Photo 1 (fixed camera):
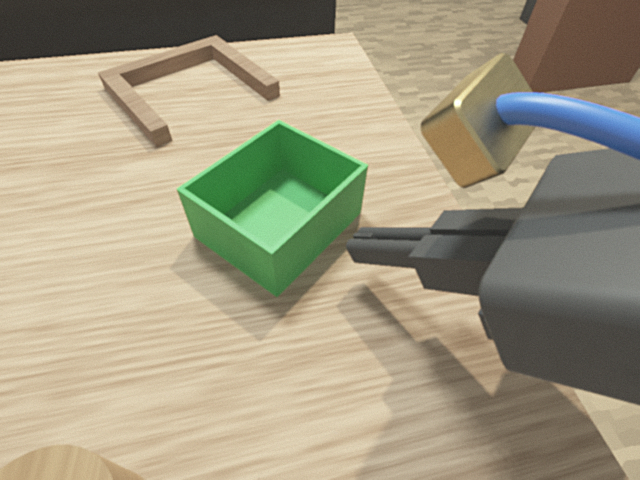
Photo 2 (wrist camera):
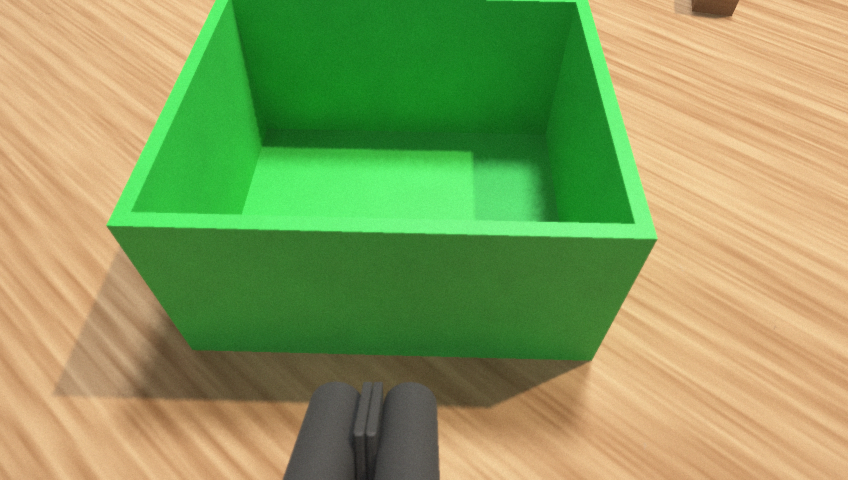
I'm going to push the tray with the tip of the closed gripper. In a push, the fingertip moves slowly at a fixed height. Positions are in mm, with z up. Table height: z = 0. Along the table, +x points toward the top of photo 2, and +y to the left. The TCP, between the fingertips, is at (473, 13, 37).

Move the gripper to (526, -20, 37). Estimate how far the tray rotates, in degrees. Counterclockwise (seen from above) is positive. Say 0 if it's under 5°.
16
